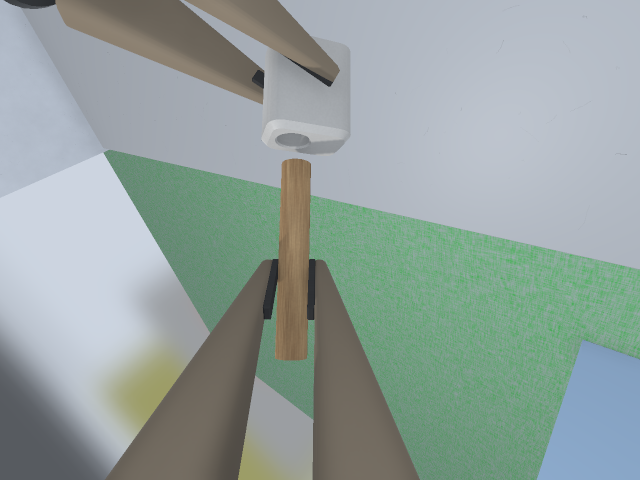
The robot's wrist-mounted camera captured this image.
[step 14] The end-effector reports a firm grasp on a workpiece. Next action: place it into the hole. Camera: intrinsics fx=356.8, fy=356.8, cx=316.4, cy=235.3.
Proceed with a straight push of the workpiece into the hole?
Not yet. Move the workpiece 1.5 mm left and 7.4 mm towards the camera. Then slide it straight in.
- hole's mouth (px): (293, 141)
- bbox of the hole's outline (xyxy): [276, 133, 309, 148]
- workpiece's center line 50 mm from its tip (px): (292, 291)
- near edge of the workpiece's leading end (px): (296, 158)
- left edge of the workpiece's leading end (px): (281, 163)
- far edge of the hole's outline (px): (293, 148)
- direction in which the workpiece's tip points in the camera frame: [0.02, -0.98, 0.18]
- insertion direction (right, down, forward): [0.02, -0.98, 0.18]
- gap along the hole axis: 6.2 mm
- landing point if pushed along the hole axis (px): (296, 149)
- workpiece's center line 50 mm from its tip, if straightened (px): (292, 291)
